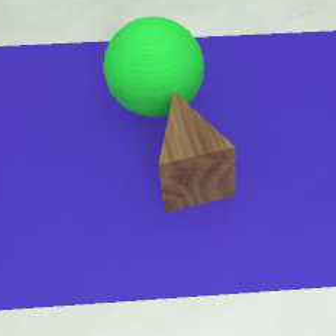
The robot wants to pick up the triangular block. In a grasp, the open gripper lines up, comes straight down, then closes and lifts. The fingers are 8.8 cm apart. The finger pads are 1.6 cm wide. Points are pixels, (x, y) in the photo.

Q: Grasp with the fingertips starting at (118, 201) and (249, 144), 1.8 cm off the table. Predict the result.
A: It's held firmly, and lifts cleanly.
